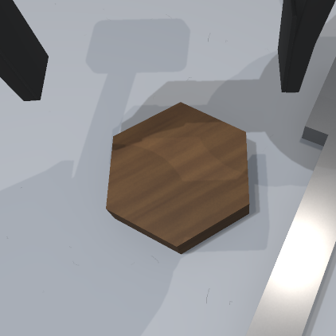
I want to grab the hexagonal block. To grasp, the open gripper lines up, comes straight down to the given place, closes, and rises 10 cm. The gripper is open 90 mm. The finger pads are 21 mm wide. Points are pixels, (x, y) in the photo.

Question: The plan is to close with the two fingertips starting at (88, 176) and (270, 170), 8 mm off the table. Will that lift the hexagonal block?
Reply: Yes
